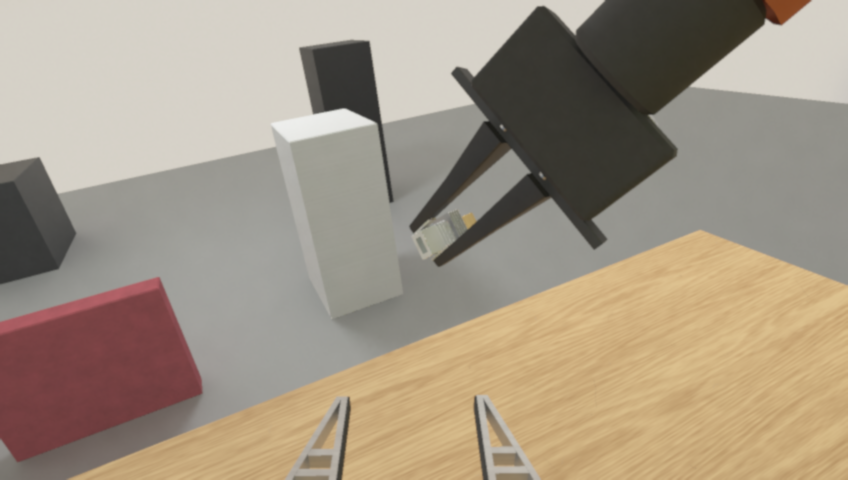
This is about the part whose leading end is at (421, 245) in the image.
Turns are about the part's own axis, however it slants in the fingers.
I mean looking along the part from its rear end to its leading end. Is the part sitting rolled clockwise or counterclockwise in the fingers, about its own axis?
Counterclockwise
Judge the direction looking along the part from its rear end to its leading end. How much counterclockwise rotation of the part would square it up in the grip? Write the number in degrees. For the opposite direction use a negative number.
-12.8
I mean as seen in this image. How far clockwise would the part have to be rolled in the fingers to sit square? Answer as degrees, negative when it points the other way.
-12.8
